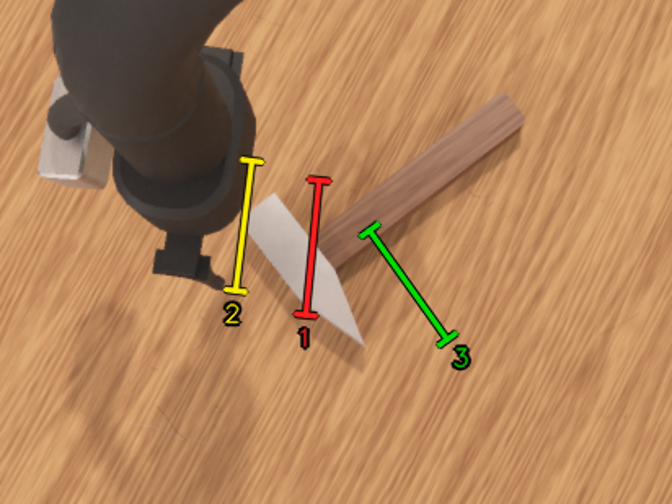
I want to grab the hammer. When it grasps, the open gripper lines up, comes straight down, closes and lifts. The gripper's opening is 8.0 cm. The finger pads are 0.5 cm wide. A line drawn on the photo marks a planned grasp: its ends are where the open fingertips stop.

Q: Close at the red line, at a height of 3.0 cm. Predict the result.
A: The fingers miss it, and close on air.
